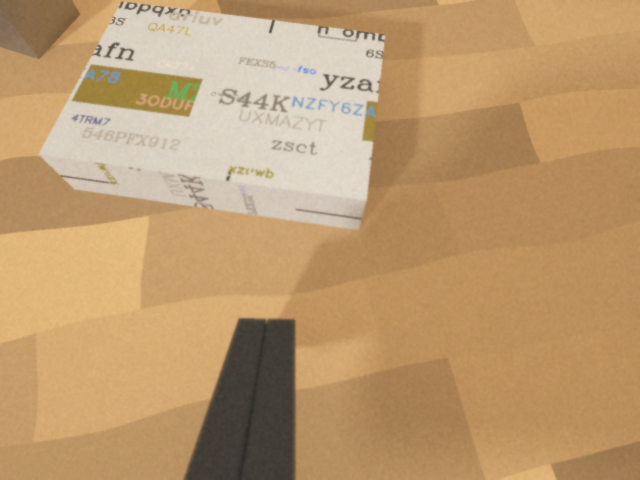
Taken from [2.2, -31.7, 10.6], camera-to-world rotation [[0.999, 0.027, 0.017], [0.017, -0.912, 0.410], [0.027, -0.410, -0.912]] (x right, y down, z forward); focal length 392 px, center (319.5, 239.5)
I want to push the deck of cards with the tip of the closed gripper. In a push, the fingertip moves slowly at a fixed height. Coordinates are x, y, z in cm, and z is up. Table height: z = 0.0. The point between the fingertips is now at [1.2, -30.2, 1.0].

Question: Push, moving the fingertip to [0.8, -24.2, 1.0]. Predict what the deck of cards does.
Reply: It slides, and turns counterclockwise by about 15° (seen from above).
